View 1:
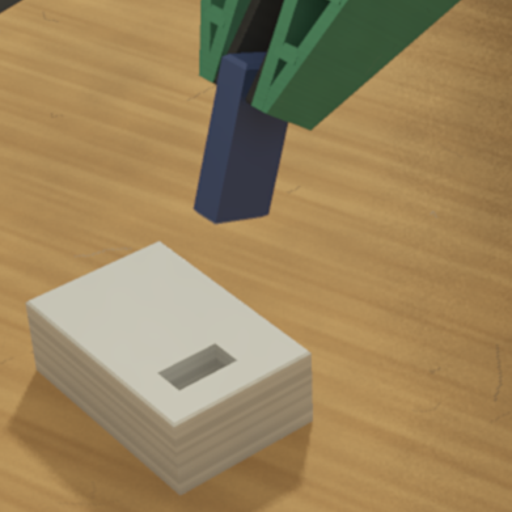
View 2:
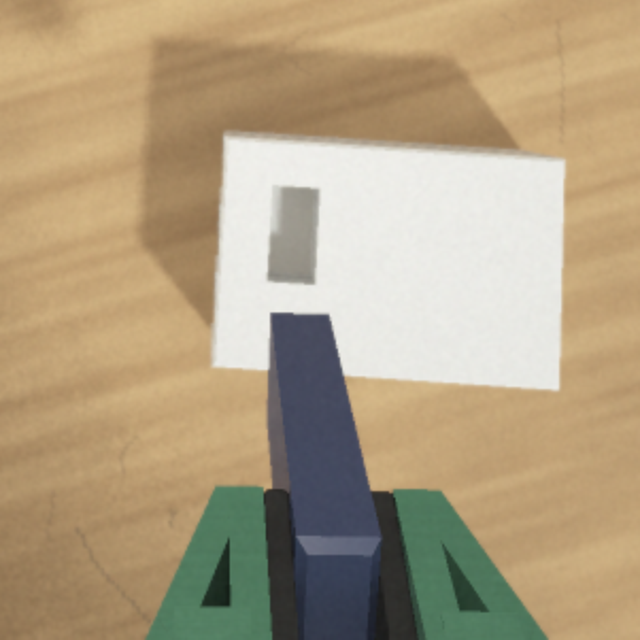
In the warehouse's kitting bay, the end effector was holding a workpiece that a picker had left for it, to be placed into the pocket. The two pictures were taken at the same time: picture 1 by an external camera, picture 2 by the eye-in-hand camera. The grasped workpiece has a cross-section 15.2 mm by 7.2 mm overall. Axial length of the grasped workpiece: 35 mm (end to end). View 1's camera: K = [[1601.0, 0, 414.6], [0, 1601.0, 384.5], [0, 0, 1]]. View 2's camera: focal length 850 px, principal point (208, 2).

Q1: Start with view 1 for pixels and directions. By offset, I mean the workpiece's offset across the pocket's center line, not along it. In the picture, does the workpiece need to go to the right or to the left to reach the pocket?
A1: It needs to go to the left.
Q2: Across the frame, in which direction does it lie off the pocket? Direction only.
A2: right
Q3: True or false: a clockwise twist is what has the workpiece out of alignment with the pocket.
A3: False
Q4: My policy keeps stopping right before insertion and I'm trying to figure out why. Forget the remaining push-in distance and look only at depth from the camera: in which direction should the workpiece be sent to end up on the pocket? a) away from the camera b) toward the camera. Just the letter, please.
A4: b
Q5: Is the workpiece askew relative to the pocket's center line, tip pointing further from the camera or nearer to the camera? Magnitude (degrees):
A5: nearer, 11°
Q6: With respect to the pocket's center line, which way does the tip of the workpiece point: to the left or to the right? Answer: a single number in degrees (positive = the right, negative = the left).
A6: -14
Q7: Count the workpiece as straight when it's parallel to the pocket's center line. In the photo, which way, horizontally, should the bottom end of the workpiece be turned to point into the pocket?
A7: Right
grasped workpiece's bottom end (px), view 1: (230, 215)
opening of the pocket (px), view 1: (197, 366)
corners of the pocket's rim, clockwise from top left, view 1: (157, 372), (215, 343), (237, 360), (179, 390)
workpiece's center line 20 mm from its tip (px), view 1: (248, 127)
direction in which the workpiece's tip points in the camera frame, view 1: [-0.24, 0.87, 0.44]
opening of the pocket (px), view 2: (293, 234)
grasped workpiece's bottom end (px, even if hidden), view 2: (296, 363)
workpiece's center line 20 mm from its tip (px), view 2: (315, 485)
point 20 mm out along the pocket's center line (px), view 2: (306, 258)
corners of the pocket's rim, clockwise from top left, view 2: (272, 185), (320, 188), (315, 285), (266, 281)
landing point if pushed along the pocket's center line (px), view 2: (274, 290)
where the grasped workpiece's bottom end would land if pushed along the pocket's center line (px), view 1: (238, 354)
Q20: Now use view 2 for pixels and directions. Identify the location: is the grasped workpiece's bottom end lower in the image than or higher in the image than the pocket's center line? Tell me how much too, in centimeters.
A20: lower, 0.93 cm
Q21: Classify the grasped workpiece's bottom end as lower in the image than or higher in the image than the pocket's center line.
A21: lower
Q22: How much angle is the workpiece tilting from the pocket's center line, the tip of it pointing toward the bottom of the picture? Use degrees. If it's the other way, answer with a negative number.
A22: -18
